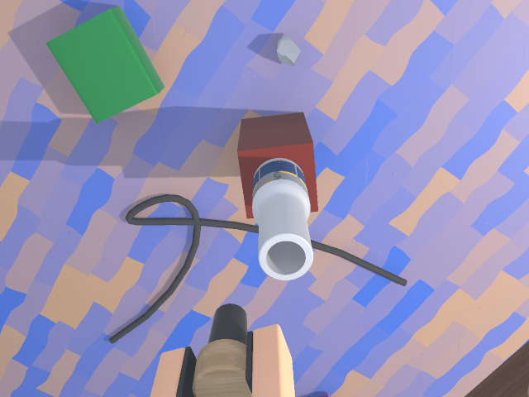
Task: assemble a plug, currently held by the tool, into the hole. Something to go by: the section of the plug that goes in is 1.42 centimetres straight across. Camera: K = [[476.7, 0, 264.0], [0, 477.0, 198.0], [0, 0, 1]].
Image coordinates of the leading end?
(230, 316)

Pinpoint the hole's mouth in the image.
(285, 258)

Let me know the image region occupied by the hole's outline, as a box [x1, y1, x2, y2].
[266, 240, 305, 274]

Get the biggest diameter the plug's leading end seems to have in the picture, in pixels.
33 px

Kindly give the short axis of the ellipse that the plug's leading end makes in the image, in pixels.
26 px

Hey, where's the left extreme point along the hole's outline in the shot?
(266, 258)

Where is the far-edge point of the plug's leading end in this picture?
(230, 329)

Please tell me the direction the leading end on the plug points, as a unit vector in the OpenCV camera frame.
[-0.01, -0.42, 0.91]

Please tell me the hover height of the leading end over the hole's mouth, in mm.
7.8 mm

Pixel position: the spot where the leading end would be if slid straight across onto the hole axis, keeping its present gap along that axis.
(286, 269)

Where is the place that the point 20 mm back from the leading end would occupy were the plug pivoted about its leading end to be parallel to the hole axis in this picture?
(227, 354)

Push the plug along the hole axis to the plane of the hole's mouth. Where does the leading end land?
(231, 304)

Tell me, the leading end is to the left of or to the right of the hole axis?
Left

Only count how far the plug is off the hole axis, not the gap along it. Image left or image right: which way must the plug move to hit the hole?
Image right

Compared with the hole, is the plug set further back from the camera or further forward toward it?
Further back

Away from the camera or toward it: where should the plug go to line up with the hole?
Toward it

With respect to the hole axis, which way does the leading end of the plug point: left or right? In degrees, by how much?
0 degrees
